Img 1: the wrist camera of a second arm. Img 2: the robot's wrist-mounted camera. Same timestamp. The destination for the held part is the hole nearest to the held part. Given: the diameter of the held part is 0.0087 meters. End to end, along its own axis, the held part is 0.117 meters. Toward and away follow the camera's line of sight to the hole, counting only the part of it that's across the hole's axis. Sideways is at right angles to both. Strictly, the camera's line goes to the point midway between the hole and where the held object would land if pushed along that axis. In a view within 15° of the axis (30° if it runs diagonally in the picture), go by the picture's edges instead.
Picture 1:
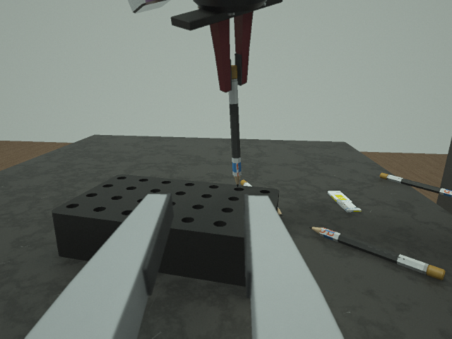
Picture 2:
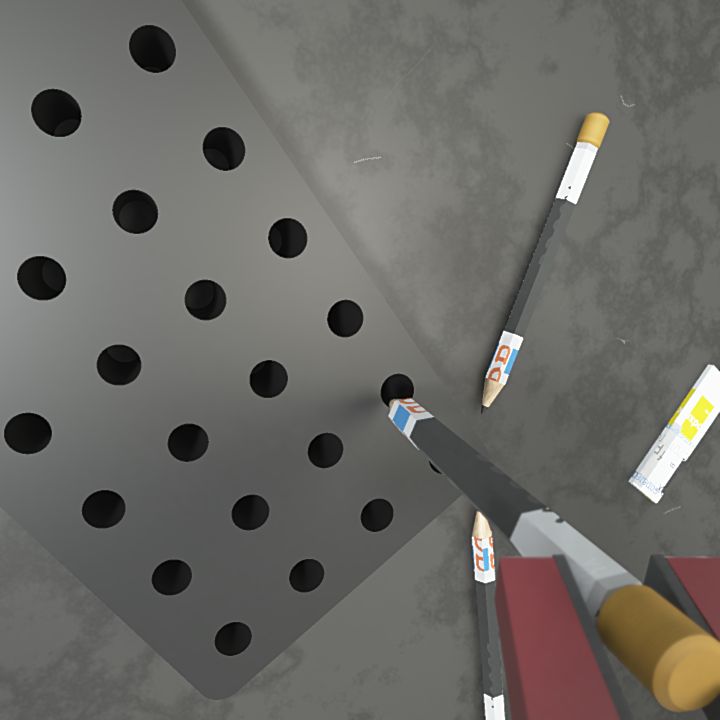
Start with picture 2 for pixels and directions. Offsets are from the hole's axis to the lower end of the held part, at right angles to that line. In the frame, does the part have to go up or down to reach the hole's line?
It has to go up in the frame.
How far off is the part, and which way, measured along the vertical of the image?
3.4 mm toward the bottom
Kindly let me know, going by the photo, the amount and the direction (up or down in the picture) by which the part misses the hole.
Down, 3.4 mm
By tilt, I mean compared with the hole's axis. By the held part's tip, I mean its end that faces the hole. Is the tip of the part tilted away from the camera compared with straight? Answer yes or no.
yes
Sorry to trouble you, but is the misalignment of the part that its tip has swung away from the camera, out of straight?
Yes
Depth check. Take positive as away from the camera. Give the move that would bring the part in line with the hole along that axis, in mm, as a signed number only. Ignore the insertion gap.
+2.0
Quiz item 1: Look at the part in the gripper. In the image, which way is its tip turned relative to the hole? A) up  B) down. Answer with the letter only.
A
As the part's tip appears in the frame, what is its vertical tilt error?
Tip tilted up
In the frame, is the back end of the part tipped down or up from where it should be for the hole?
down
